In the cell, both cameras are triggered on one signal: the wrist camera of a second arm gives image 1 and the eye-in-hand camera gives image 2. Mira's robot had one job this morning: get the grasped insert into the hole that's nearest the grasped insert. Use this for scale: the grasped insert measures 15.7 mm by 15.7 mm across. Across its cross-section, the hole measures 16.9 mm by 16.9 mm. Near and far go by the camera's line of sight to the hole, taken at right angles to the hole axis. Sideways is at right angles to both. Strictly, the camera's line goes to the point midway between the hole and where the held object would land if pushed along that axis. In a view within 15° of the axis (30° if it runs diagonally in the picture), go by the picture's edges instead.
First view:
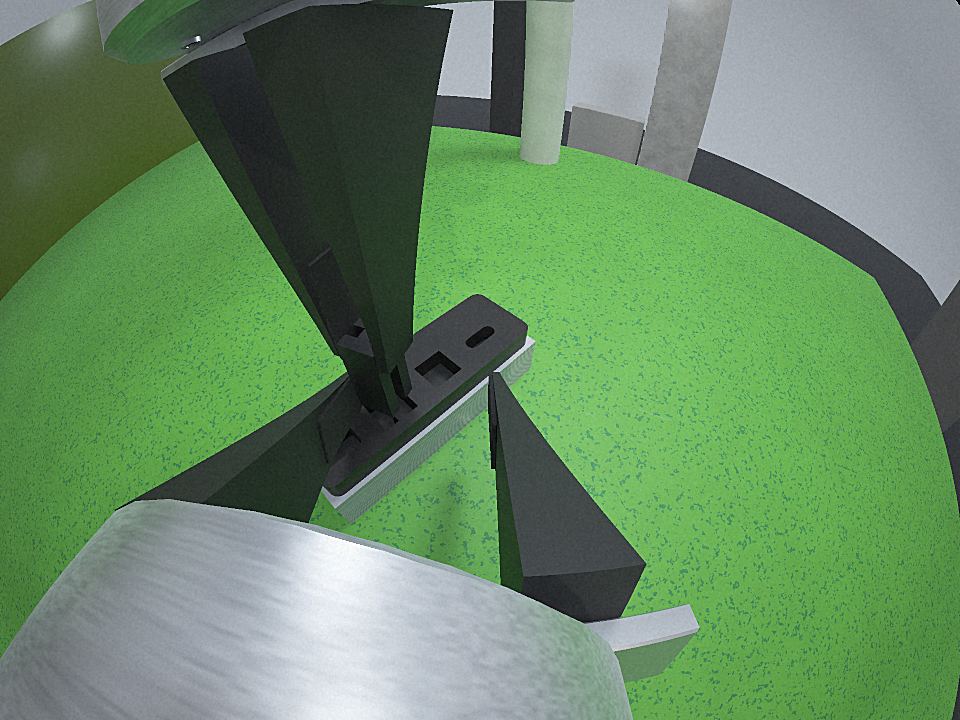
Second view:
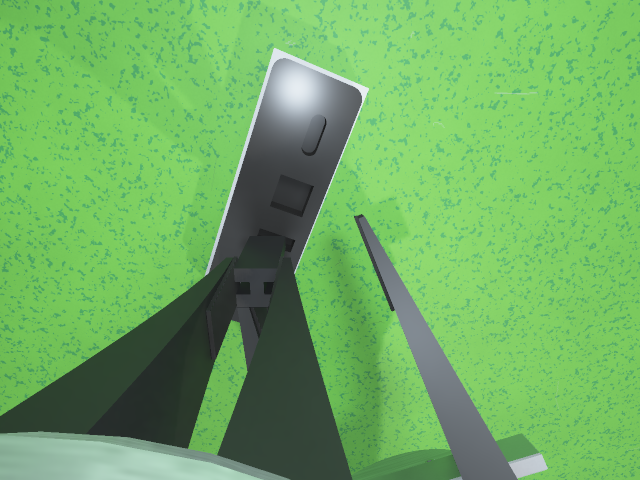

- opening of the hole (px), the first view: [389, 405]
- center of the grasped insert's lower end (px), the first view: [386, 396]
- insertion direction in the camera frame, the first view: [-0.02, 0.63, 0.78]
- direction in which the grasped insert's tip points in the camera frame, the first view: [0.01, 0.66, 0.75]
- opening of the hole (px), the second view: [271, 250]
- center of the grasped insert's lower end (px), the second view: [268, 252]
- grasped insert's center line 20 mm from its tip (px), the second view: [262, 271]
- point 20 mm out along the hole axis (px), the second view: [268, 269]
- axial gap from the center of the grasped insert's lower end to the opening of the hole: 4.6 mm
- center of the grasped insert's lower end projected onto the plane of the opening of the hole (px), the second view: [269, 248]
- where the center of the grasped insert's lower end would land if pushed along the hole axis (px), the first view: [388, 402]
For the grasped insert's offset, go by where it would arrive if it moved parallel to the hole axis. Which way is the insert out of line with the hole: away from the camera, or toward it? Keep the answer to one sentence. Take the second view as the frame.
It is out of line toward the camera.
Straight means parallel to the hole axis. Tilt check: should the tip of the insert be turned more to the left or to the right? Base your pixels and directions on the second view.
left
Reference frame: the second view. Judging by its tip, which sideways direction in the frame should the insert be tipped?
Left
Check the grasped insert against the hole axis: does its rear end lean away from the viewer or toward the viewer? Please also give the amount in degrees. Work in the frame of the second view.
1° toward
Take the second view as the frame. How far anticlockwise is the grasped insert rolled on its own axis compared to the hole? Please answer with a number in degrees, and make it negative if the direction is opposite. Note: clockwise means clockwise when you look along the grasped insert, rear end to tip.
21
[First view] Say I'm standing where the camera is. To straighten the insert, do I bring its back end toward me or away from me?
Toward
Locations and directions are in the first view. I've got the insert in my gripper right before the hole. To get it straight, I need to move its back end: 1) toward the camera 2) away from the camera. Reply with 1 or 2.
1
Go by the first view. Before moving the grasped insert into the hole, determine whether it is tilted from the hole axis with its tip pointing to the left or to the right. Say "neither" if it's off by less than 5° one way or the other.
neither
